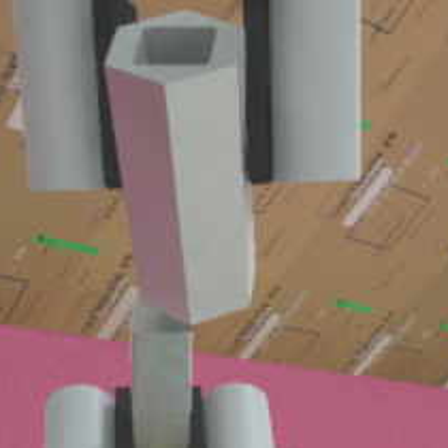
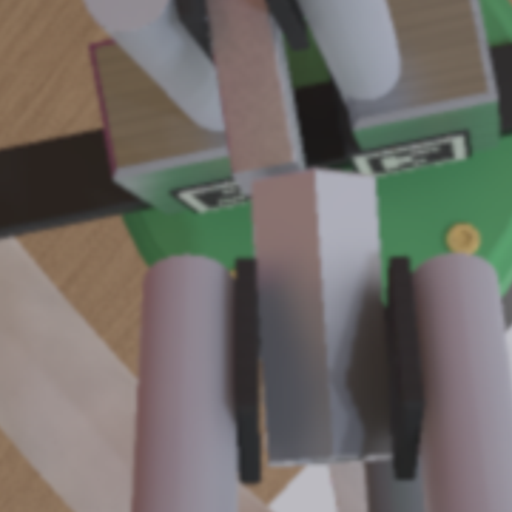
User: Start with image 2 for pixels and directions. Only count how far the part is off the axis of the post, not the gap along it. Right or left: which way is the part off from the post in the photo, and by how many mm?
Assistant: Right, 3.8 mm
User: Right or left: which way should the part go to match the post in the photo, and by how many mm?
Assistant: Left, 3.8 mm
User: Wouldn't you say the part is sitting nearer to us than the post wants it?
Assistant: Yes
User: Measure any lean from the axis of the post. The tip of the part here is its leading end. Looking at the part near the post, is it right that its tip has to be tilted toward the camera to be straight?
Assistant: No
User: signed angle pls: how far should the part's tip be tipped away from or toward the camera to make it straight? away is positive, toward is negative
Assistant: +7.0°
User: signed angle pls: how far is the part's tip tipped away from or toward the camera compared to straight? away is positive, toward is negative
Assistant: -7.0°
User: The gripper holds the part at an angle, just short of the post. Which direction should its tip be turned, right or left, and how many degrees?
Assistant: Left, 5.9 degrees
